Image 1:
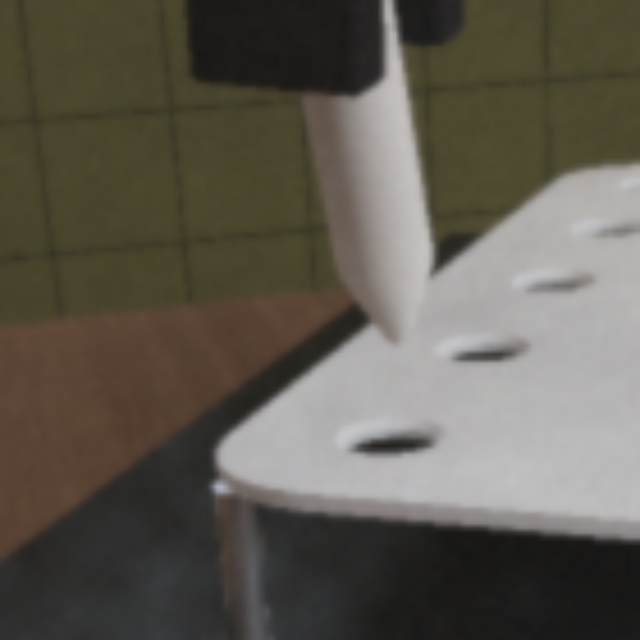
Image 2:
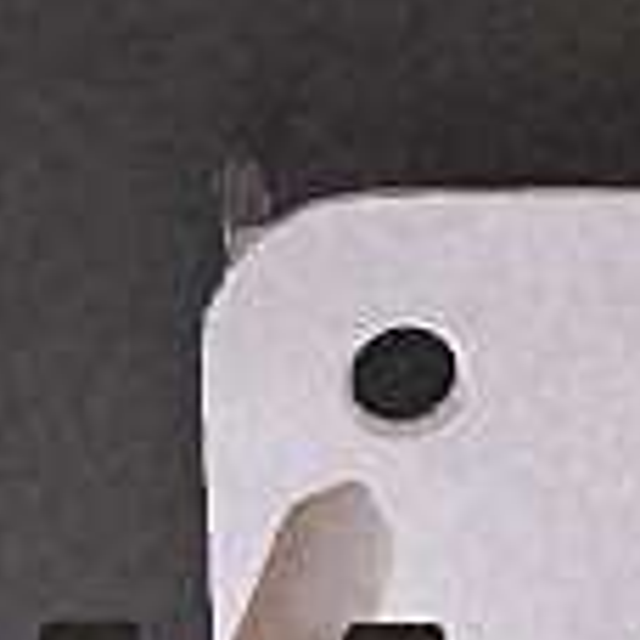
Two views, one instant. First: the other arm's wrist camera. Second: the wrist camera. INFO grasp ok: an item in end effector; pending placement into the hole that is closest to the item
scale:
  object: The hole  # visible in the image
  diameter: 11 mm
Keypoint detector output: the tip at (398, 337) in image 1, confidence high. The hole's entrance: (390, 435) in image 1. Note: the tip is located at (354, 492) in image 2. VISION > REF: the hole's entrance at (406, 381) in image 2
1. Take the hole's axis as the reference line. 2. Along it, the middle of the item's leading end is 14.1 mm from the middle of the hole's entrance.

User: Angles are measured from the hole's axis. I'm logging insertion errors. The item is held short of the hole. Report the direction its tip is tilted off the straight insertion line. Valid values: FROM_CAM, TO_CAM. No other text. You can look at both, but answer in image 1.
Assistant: FROM_CAM

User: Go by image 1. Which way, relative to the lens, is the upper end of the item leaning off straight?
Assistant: Toward the lens

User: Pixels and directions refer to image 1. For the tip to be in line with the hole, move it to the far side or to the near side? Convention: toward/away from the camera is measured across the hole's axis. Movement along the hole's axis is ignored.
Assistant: Far side

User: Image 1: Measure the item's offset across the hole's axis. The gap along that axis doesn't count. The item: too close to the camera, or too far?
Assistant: Too close
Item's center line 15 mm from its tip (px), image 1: (376, 216)
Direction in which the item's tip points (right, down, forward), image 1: [0.12, 0.76, 0.64]
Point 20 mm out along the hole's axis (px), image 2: (442, 480)
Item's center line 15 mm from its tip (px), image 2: (325, 579)
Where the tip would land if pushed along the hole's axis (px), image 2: (335, 422)
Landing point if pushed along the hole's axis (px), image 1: (404, 458)
